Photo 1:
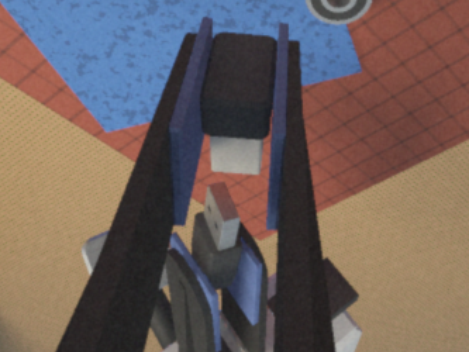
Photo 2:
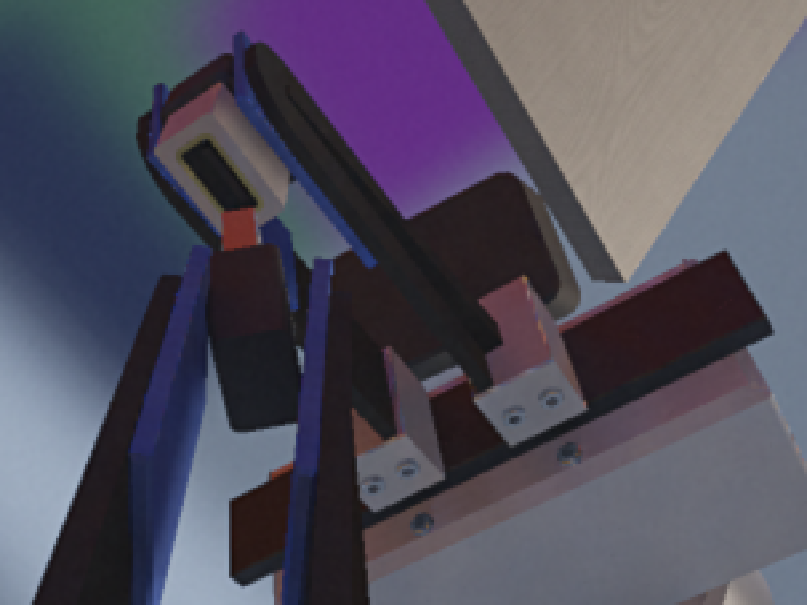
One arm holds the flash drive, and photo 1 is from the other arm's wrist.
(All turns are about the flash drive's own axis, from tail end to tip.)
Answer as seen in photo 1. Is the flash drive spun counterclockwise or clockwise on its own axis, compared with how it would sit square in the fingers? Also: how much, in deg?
Clockwise, 13 degrees
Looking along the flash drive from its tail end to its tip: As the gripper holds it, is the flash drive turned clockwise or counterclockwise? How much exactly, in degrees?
Counterclockwise, 13 degrees
